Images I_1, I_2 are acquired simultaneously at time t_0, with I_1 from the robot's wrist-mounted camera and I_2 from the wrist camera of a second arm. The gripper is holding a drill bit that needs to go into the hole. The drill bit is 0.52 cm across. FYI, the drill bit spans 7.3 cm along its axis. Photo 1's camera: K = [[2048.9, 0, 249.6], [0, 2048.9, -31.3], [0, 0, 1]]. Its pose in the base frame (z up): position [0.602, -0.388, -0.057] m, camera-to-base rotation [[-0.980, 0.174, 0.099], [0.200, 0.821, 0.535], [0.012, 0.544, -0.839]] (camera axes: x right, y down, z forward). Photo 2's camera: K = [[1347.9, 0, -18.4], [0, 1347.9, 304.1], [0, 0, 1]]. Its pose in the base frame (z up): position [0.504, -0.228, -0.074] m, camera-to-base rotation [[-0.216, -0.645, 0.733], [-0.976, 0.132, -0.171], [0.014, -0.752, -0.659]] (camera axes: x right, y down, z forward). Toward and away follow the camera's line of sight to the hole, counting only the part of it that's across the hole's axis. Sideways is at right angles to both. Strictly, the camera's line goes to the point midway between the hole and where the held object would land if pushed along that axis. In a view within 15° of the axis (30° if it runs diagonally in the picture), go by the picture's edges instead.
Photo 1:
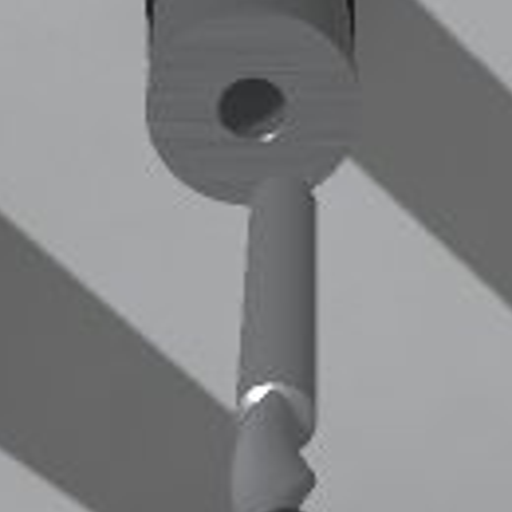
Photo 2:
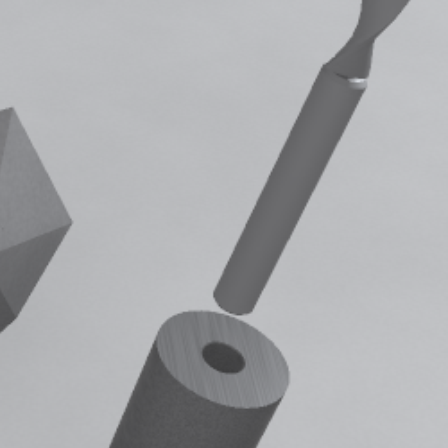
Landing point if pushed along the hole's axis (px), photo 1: (280, 143)
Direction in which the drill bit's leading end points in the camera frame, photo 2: [-0.26, 0.76, 0.60]
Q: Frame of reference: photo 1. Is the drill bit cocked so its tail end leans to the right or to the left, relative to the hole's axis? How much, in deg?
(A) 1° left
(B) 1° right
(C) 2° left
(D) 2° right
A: C
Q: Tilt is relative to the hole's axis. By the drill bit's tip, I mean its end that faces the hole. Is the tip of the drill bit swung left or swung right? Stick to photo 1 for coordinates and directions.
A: It's swung right.
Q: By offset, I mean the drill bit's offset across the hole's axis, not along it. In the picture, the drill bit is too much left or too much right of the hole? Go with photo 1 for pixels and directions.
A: Too much right
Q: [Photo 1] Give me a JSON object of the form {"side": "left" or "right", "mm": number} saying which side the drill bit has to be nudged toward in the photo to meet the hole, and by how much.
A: {"side": "left", "mm": 2.2}
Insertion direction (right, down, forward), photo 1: [-0.01, -0.36, 0.93]
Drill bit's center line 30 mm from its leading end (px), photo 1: (276, 400)
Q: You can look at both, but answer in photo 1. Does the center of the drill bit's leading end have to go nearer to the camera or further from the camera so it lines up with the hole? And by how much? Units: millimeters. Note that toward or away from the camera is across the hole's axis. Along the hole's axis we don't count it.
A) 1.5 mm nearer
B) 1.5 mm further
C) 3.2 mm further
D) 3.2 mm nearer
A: D
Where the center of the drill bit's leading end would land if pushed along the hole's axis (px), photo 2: (202, 366)
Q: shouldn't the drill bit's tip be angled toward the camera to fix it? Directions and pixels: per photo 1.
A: yes
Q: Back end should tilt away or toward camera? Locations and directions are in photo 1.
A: away
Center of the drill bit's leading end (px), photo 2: (231, 303)
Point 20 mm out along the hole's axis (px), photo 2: (280, 238)
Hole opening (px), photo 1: (252, 109)
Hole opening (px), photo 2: (223, 357)
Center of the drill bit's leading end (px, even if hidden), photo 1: (283, 203)
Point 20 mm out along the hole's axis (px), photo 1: (255, 223)
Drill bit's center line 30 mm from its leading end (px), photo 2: (335, 95)
